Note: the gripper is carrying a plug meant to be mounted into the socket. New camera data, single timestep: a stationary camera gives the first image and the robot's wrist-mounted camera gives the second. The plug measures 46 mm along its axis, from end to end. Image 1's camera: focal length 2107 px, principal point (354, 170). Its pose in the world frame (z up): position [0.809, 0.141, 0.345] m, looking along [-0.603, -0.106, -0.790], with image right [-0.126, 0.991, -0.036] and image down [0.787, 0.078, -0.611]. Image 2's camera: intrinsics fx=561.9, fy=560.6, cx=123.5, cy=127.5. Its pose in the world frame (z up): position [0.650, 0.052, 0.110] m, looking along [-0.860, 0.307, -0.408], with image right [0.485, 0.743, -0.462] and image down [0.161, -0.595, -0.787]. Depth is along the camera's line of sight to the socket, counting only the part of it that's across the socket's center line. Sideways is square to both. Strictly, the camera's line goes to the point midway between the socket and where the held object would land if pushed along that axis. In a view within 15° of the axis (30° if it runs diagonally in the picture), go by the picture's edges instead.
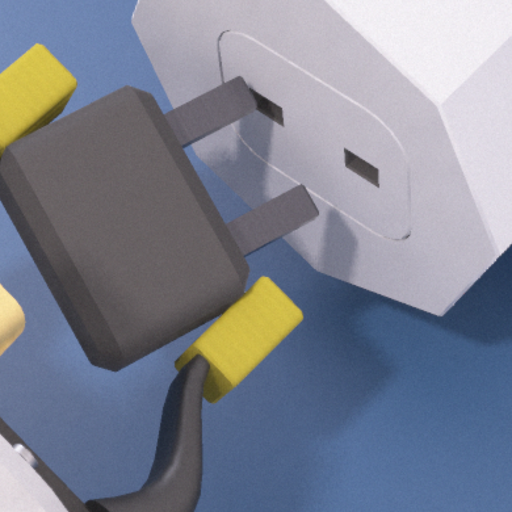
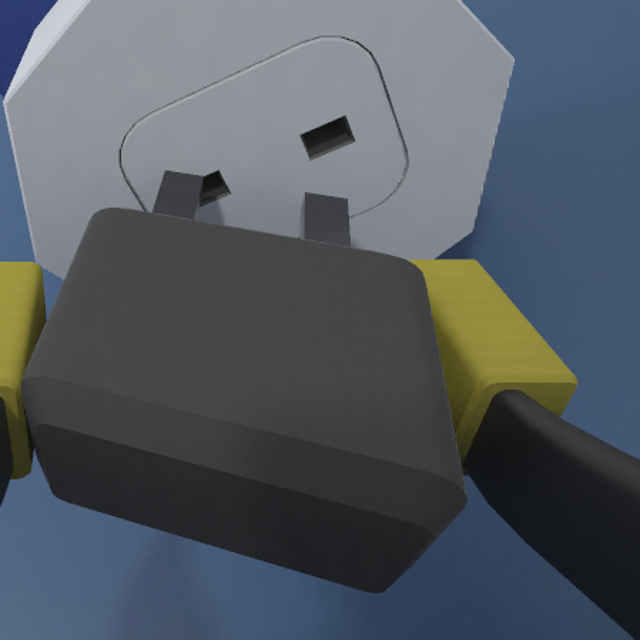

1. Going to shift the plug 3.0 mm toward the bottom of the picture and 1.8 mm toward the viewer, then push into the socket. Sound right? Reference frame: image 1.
Not yet. Tilt the plug's rear end 14.9° toward the bottom of the picture and 11.1° toward the viewer, pivoting on its leading end. Turn it 27.5° anticlockwise, as seen from its rear end. Then make that move, and slide it straight in.

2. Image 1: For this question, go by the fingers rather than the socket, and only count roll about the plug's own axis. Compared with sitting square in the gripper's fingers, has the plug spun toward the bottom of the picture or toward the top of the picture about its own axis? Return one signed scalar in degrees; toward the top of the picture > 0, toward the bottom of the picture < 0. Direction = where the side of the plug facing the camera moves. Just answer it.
1.4

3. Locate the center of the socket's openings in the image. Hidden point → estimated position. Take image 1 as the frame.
(313, 137)

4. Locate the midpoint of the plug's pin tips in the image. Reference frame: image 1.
(279, 146)

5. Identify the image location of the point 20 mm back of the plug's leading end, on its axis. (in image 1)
(180, 198)

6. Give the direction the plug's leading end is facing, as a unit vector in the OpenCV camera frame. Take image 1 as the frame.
[0.85, -0.46, 0.27]

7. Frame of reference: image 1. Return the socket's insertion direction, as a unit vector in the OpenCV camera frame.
[0.64, -0.62, 0.45]

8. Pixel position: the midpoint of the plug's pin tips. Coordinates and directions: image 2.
(252, 190)

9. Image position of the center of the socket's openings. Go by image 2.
(264, 165)

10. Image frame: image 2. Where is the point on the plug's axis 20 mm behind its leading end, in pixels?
(239, 292)

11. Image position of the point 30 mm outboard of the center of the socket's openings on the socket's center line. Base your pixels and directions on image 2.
(322, 294)

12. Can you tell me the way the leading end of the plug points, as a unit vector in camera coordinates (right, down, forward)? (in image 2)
[0.26, -0.59, 0.76]

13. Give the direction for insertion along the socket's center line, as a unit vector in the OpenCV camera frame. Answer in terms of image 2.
[-0.01, -0.46, 0.89]

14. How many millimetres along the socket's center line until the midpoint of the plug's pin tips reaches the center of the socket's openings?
5.2 mm

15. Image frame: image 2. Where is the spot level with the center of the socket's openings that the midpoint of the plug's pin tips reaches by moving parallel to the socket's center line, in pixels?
(245, 173)

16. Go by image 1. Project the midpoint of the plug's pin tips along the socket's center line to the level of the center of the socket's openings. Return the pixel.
(298, 128)

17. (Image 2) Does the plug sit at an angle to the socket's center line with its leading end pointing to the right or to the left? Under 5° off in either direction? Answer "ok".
Right

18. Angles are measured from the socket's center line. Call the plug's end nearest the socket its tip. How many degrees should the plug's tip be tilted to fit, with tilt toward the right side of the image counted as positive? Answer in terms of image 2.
-18.3°
